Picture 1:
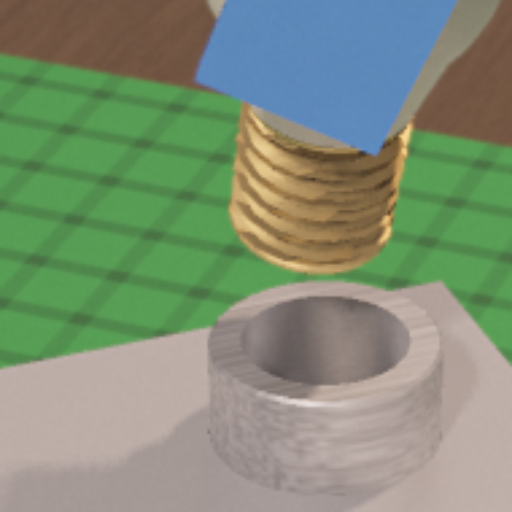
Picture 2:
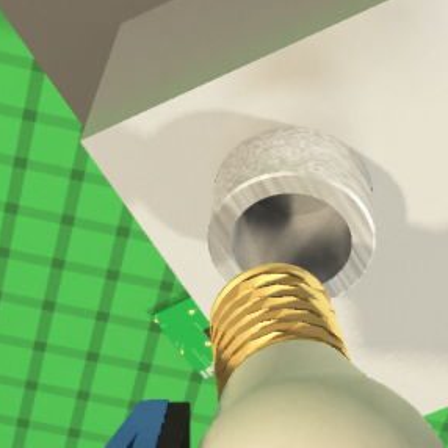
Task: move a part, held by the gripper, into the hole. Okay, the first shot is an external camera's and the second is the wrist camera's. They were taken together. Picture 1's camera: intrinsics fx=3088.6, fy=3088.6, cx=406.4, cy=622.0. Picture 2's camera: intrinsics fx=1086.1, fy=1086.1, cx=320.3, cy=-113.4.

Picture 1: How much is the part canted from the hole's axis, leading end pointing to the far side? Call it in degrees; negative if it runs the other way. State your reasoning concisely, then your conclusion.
If it were straight, the part would be seen about 61° from end-on
It's seen about 49° from end-on
Its rear end leans 61 - 49 = 12° to the near side, so its leading end points to the far side
So: 12
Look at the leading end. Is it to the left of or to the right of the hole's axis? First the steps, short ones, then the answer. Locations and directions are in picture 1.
Leading end at [310, 222], hole at [325, 339]
Gap along the axis ≈ 12.2 mm
Pushed straight in, it lands at [310, 325]
Its miss has a component of 15.3 px left
Scale that way ≈ 9.69 px/mm
Offset = 15.3 / 9.69 = 1.6 mm
So: left
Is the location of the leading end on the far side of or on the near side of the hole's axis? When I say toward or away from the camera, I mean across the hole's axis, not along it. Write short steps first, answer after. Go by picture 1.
Picture 1: leading end at [310, 222], hole at [325, 339]
Picture 2: leading end at [269, 315], hole at [291, 243]
Let g be the gap along the axis, d the offset away from picture 1's camera, and s the offset to the right in picture 1
s ≈ -1.6 mm
In picture 1 it looks 11.8 mm out along the axis: 0.85 g + 0.52 d = 11.8
In picture 2 it looks -2.6 mm across the axis (right is positive): -0.99 d - 0.15 s = -2.6
Solving: g = 12.1 mm, d = 2.9 mm
So: far side
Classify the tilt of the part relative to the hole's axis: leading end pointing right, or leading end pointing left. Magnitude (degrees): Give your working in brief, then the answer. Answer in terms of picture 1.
Leading end at [310, 222]
10 mm back along its center line: [321, 145]
If it were straight, that would be at [309, 133]
The difference has a component of 11.8 px right
At about 10.1 px/mm, that's 11.8 / 10.1 = 1.2 mm
Its rear end leans asin(1.2 / 10) = 7° that way, so its leading end points left
So: left, 7°
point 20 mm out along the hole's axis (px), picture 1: [325, 166]
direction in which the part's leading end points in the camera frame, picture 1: [-0.14, 0.66, 0.74]
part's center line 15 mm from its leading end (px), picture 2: [287, 390]
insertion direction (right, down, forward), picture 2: [0.00, -0.37, 0.93]
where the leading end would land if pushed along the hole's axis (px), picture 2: [273, 253]
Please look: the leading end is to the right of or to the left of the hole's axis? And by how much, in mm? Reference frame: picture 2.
left, 2.5 mm
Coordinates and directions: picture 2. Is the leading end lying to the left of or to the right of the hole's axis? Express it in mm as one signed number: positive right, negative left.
-2.5
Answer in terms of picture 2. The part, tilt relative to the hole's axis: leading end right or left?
left
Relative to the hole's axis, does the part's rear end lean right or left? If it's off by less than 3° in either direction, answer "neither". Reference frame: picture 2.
right
